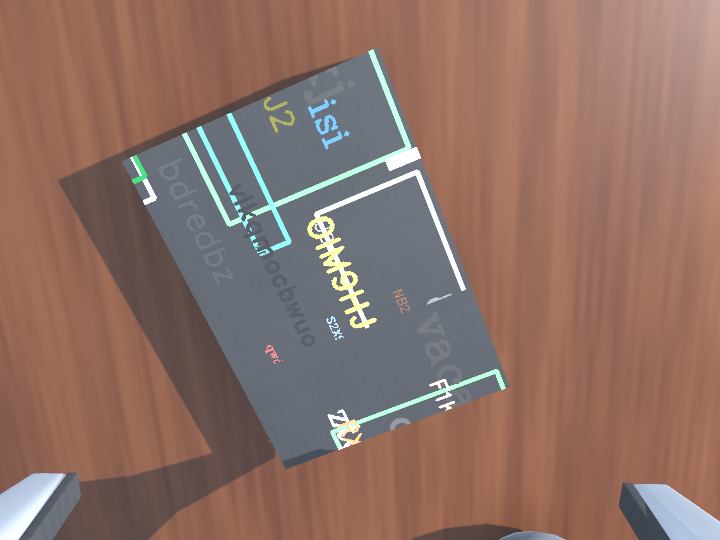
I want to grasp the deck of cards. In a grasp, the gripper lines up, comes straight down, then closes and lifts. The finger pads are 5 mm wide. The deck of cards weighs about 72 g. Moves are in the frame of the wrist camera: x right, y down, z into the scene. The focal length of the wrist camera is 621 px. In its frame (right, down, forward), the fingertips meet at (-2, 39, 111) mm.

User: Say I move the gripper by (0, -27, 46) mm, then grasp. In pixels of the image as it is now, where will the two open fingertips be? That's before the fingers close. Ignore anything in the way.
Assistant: (164, 312) and (545, 319)

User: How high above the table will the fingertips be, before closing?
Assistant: 9 mm

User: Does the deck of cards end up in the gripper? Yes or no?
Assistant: Yes
